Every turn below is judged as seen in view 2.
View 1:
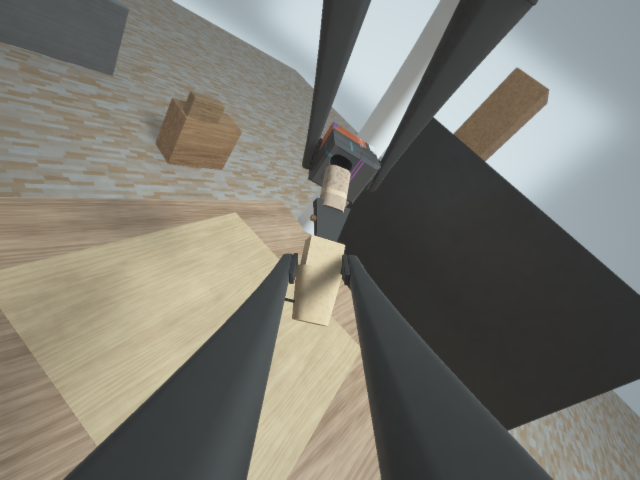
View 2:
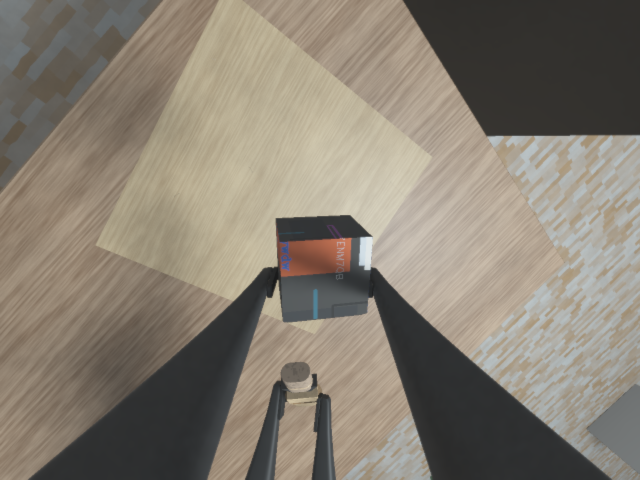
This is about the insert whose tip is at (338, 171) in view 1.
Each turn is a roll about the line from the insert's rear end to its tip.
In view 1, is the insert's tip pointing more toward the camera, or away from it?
Away
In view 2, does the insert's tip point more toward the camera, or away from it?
Toward
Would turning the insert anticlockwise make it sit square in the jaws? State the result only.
No
